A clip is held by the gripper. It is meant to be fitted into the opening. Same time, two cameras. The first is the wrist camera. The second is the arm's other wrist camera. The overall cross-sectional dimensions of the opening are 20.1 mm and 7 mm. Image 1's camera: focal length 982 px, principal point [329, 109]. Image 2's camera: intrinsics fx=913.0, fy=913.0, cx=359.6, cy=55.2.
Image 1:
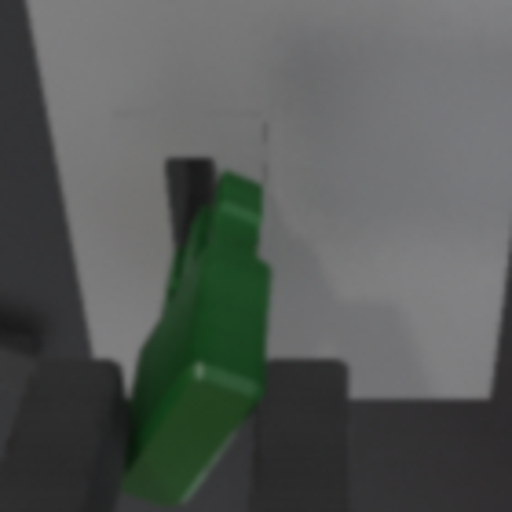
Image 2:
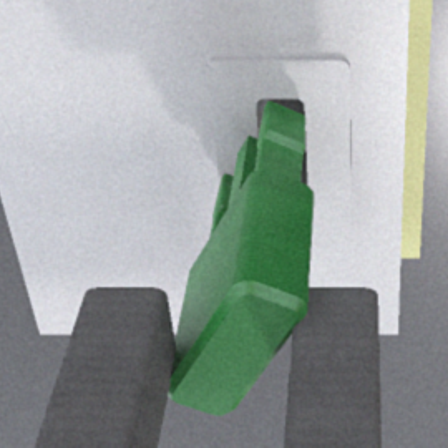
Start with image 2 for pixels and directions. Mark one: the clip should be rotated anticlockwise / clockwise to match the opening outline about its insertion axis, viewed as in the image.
anticlockwise
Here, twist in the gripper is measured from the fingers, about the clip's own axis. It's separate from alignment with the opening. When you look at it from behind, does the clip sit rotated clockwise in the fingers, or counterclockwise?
clockwise
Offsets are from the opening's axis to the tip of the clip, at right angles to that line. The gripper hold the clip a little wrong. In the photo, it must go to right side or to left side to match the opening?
Right side
